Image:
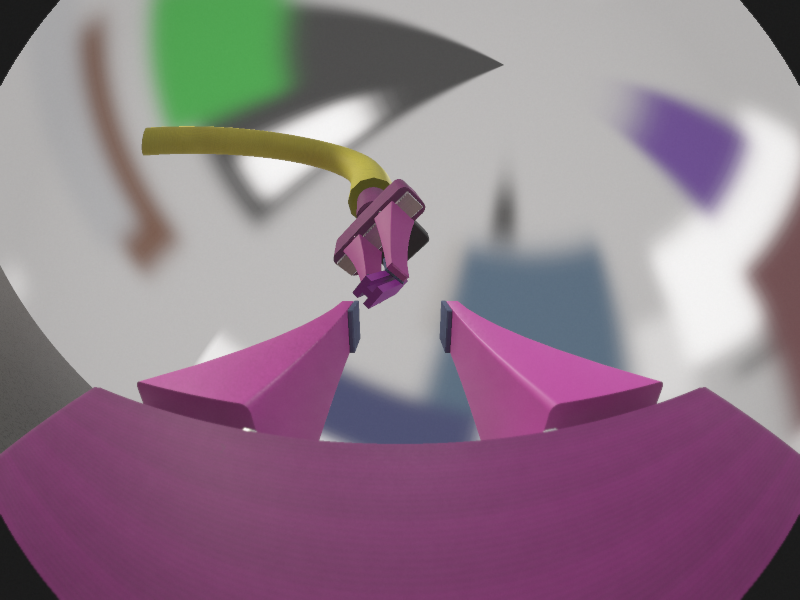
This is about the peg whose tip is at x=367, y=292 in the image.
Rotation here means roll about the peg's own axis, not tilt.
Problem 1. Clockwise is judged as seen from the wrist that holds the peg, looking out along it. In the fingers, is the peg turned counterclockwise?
No
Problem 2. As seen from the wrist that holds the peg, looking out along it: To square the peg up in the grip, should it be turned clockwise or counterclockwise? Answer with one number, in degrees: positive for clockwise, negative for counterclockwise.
-6
